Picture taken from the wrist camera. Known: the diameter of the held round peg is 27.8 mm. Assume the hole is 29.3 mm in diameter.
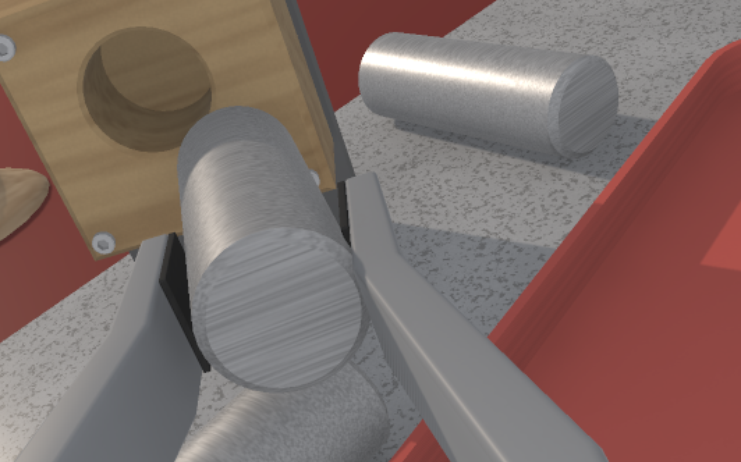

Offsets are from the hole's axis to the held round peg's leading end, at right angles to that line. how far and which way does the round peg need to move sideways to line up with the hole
23.4 mm left
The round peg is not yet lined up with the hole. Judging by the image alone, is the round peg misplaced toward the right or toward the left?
Toward the right
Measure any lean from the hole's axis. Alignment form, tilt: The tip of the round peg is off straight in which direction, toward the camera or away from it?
The tip is off straight by 12° away from the camera.
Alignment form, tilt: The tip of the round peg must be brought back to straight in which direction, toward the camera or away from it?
The tip must be brought back 12° toward the camera.
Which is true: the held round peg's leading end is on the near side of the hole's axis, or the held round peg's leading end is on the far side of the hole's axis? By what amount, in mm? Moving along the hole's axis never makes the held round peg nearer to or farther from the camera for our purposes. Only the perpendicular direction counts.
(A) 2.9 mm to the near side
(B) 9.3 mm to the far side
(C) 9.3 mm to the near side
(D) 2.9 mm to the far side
B
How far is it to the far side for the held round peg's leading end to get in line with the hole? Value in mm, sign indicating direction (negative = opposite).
-9.3
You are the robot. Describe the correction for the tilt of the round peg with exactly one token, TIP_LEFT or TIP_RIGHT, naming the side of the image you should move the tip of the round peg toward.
TIP_RIGHT
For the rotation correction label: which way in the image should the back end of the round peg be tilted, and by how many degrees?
Left, 5°
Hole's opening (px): (146, 95)
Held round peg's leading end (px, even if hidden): (237, 164)
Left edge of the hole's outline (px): (82, 79)
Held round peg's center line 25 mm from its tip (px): (247, 197)
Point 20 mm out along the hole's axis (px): (134, 132)
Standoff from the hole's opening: 4.5 mm
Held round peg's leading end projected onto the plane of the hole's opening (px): (238, 155)
